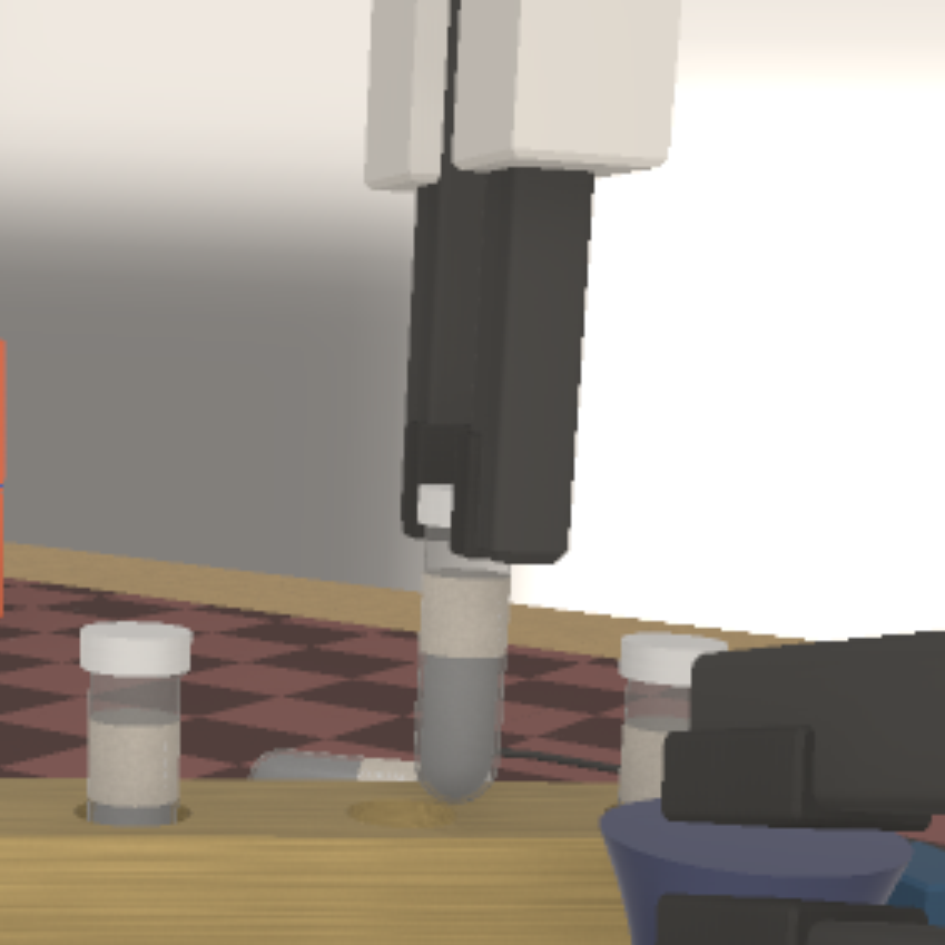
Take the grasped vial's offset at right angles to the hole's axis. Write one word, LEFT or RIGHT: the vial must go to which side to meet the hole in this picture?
LEFT

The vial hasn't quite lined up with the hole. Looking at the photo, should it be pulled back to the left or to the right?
It should be pulled back to the left.

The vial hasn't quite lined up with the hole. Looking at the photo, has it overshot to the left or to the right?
It has overshot to the right.

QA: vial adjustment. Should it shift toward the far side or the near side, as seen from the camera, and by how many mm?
Near side, 9 mm
